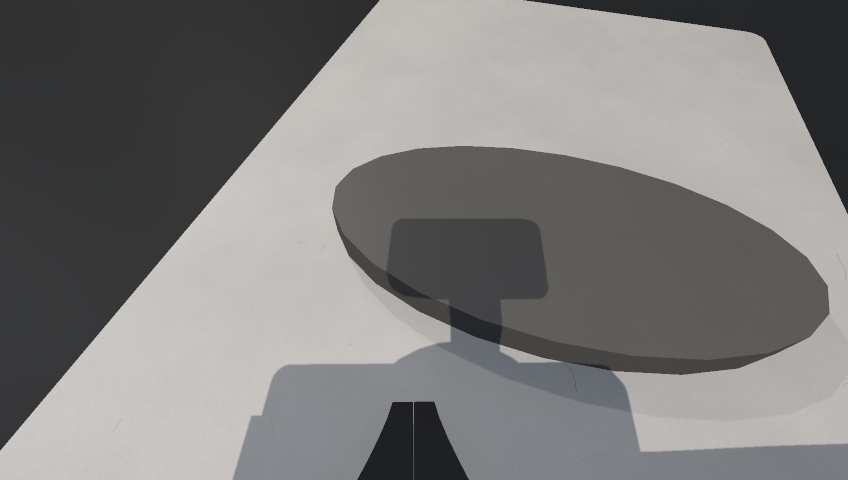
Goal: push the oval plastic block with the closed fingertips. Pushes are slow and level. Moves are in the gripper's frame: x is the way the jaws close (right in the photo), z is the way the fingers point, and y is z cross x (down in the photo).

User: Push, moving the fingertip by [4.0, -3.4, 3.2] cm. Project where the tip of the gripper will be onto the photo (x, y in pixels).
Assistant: [536, 270]

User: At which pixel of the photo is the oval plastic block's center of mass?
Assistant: [555, 243]

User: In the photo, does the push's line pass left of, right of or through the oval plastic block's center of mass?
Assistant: Through it

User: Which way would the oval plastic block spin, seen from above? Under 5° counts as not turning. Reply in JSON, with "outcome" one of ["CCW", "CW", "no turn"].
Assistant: {"outcome": "no turn"}

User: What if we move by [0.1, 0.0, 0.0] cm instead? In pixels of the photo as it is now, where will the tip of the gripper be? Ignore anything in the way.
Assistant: [417, 426]

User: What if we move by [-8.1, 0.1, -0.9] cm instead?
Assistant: [56, 460]

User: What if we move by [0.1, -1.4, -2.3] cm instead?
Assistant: [415, 428]
